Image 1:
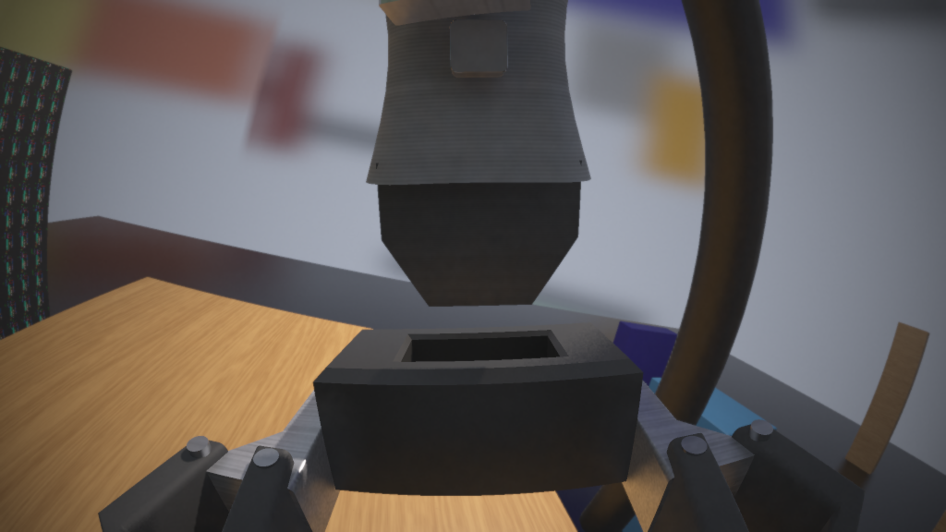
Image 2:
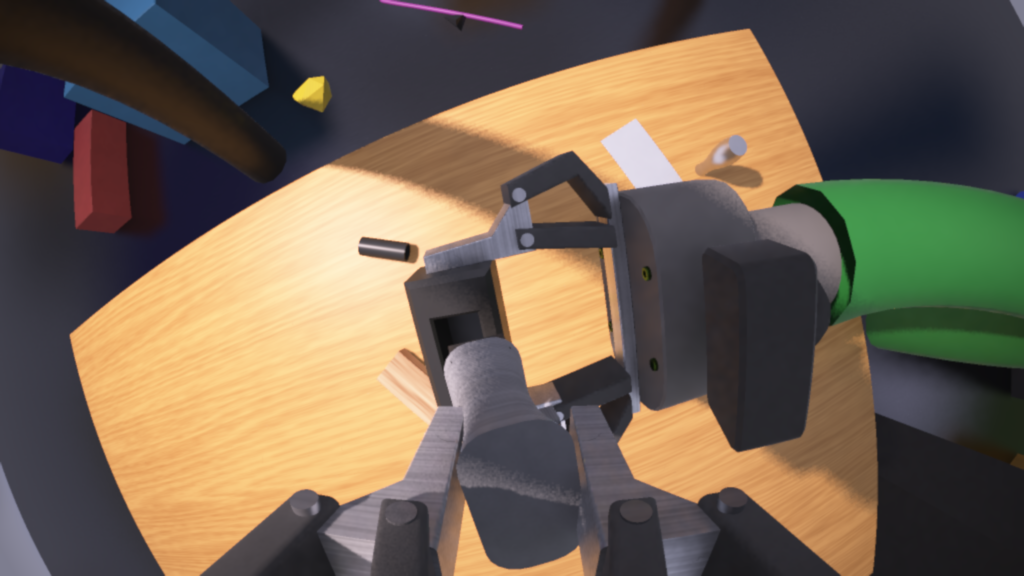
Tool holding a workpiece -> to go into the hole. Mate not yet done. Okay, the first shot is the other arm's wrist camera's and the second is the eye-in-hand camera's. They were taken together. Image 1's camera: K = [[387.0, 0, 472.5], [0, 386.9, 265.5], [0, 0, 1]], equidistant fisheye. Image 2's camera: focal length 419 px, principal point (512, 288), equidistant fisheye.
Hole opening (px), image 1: (480, 345)
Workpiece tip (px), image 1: (479, 295)
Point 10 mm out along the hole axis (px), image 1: (478, 296)
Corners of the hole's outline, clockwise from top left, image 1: (411, 335), (547, 331), (562, 354), (398, 359)
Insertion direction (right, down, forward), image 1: [0.03, 0.99, 0.13]
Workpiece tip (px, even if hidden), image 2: (481, 371)
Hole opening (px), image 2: (465, 359)
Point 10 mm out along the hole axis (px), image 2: (461, 372)
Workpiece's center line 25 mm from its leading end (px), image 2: (494, 409)
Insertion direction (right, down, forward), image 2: [0.01, -0.26, 0.97]
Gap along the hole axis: 11 mm
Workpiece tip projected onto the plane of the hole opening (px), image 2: (484, 355)
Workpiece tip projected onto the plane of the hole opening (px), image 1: (481, 356)

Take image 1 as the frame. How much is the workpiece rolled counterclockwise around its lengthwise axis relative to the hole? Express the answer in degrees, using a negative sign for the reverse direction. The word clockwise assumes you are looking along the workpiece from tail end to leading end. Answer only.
0

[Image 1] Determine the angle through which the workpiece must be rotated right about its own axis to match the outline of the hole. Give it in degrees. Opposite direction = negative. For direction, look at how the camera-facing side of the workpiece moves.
0

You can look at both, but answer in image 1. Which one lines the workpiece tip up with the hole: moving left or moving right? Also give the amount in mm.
0 mm

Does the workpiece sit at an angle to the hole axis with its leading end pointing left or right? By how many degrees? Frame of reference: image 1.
1° left

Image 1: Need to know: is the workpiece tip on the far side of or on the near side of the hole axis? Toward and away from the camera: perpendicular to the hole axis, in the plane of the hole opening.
Near side

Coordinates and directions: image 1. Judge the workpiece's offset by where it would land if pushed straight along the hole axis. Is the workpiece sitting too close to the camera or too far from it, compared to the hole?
Too close

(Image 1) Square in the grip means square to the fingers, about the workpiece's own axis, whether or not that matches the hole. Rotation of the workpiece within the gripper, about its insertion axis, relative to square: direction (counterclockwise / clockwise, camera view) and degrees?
counterclockwise, 11°

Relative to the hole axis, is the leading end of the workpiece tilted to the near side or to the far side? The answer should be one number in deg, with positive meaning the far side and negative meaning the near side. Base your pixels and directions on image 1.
12

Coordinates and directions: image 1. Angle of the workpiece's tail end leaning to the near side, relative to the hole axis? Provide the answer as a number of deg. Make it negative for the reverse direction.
12
